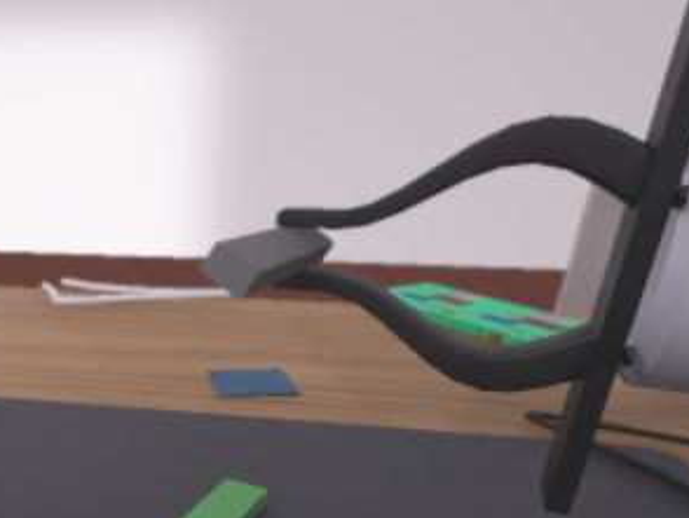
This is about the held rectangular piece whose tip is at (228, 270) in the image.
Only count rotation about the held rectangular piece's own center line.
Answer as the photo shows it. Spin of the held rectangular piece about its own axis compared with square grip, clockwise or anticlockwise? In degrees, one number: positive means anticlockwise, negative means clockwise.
-31
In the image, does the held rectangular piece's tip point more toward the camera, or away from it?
toward
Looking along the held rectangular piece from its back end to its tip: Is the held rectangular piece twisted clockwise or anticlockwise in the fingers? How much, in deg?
anticlockwise, 31 deg
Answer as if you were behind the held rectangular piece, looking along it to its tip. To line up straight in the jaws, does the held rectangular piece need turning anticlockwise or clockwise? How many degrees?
clockwise, 31 deg
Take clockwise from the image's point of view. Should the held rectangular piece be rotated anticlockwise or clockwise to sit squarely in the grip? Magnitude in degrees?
anticlockwise, 31 deg
